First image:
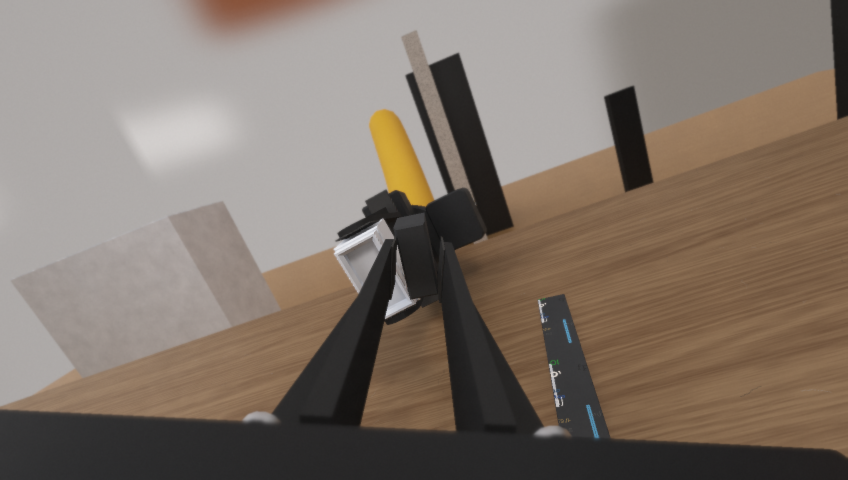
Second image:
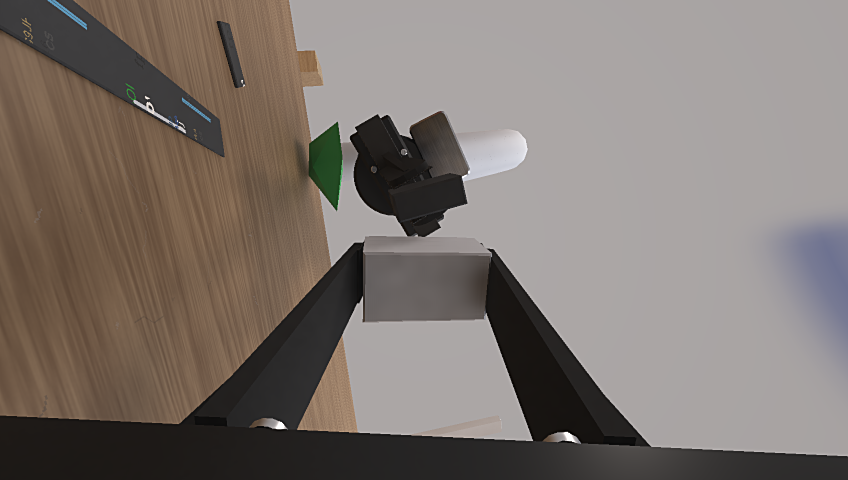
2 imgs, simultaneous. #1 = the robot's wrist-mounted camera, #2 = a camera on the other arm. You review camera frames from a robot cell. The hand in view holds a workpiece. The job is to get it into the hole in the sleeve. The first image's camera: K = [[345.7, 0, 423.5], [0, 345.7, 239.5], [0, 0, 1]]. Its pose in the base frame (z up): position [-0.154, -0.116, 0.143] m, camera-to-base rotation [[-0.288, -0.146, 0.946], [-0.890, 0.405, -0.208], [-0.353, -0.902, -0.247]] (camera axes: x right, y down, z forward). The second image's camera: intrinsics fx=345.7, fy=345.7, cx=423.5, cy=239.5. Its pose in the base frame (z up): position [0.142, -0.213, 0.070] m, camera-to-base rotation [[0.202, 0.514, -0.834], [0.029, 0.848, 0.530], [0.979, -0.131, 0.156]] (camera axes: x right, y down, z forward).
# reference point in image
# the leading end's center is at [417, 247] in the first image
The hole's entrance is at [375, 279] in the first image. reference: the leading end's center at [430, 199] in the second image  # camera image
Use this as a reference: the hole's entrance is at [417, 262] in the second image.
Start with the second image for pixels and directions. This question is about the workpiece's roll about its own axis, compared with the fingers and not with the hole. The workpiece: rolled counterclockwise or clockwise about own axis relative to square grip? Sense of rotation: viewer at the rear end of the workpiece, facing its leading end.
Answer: Counterclockwise
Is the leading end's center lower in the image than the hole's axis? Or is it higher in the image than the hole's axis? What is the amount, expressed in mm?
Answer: 27 mm higher
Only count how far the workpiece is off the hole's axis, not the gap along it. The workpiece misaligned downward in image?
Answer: No
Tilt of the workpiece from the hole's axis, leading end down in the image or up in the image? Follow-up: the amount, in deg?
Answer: 0 degrees
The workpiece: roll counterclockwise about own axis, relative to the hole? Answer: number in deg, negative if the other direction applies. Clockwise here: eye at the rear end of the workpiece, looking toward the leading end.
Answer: -17
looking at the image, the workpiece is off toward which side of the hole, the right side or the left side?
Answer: the right side
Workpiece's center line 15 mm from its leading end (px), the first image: [417, 256]
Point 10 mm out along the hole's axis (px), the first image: [372, 286]
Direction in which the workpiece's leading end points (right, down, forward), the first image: [0.00, -0.25, 0.97]
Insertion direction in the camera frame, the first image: [0.01, -0.22, 0.98]
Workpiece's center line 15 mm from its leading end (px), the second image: [424, 195]
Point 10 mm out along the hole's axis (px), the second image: [414, 255]
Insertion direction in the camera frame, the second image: [0.14, 0.24, -0.96]
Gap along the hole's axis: 4 mm
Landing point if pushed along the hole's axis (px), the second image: [432, 200]
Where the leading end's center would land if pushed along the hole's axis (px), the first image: [418, 245]
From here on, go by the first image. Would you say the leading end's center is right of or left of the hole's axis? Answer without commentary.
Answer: Right
